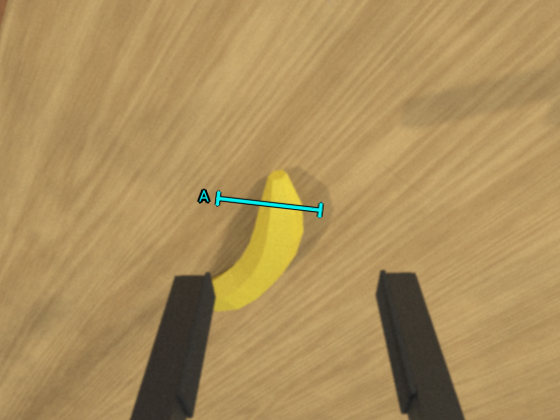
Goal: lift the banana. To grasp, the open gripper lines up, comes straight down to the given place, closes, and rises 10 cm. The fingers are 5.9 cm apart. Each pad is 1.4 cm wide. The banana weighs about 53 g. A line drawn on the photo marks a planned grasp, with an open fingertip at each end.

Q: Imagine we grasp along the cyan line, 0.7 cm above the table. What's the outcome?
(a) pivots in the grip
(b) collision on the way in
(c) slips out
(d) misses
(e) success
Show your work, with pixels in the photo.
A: Open fingertips: (218, 198) and (320, 210)
Way in: clear.
The fingers overlap it by 1.6 cm from their tips.
Width at the pads: 2.6 cm
Once gripped, the pads press on it about 10° from head-on.
Weight: about 53 g
Center of mass: (255, 261), 4.6 cm horizontally from the middle of where it's gripped
The pads can hold that.
Answer: e
